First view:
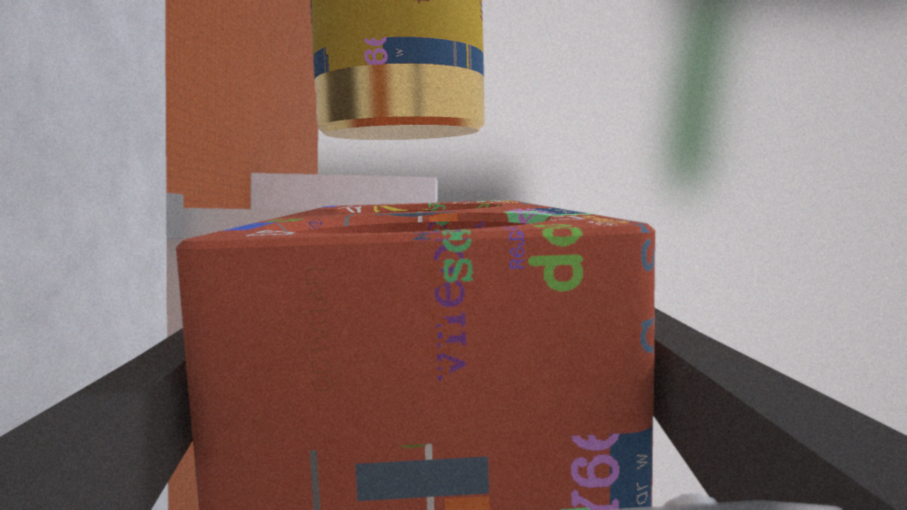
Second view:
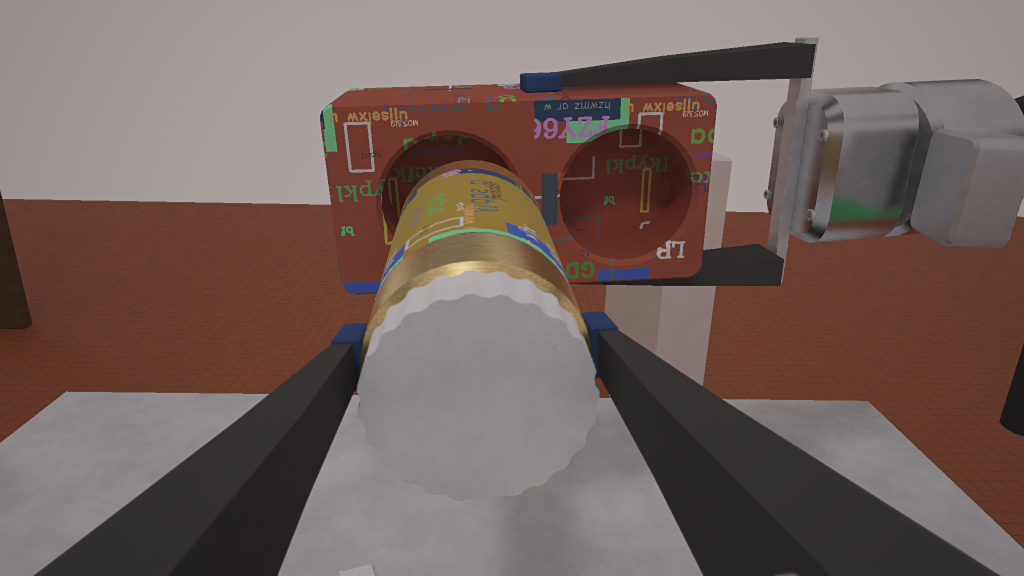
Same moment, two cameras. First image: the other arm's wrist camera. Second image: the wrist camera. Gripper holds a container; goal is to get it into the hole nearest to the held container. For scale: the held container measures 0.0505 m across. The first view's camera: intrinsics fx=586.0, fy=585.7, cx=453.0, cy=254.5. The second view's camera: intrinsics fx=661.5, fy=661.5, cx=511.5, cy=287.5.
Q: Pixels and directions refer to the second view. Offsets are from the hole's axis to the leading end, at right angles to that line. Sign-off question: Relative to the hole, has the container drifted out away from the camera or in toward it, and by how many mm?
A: Out away from the camera, 2.6 mm
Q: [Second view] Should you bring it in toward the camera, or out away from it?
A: In toward the camera
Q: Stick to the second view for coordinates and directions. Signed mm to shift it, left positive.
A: 7.4 mm
